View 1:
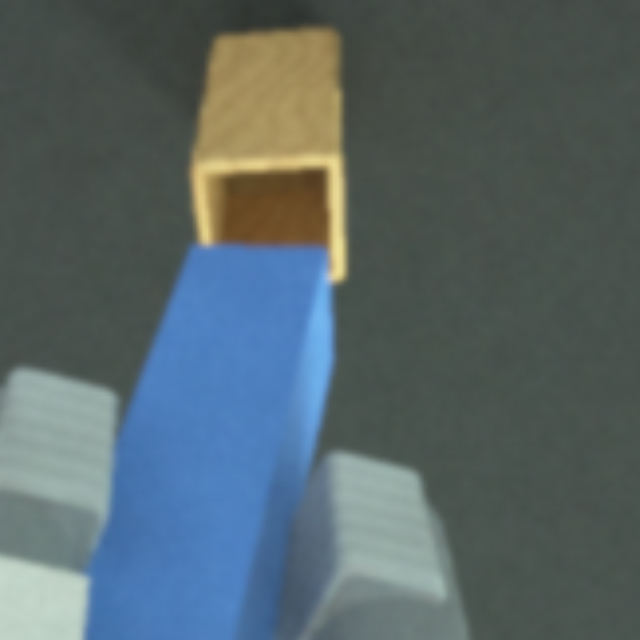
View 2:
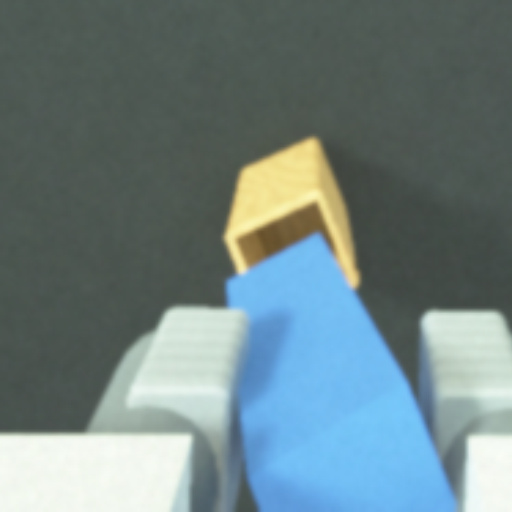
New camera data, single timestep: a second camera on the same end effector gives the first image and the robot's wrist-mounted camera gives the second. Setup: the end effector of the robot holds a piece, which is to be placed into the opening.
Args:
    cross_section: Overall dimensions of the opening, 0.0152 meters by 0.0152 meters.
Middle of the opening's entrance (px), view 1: [269, 224]
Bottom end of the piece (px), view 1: [264, 302]
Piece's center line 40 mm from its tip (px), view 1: [186, 570]
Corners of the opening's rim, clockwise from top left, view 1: [202, 172], [329, 165], [333, 274], [214, 280]
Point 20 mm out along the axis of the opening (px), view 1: [263, 316]
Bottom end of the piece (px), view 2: [292, 304]
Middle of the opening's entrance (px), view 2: [292, 260]
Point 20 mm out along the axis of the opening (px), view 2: [292, 311]
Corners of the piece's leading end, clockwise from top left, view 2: [226, 281], [318, 232], [356, 326], [264, 379]
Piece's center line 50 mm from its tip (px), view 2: [351, 479]
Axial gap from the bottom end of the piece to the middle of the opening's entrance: 17.2 mm
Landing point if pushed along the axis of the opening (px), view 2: [293, 260]
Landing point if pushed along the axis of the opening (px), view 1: [269, 224]
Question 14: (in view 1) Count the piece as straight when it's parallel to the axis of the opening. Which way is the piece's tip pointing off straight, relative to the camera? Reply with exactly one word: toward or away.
toward
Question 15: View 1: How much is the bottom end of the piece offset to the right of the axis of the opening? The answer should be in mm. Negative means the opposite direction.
0.0
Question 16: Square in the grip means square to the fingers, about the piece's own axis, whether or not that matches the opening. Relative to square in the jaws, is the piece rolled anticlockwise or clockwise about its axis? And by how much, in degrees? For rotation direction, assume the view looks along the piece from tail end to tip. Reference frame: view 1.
Anticlockwise, 25.6°
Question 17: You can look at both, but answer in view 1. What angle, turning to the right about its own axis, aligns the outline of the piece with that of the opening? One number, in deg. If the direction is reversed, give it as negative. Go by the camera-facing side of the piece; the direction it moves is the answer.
0.1
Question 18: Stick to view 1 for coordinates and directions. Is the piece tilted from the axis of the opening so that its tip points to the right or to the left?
Right
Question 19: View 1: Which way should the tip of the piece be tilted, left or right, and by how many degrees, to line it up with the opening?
Left, 7.7 degrees
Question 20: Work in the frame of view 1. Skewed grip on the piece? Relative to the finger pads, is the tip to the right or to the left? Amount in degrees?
Right, 10.0°
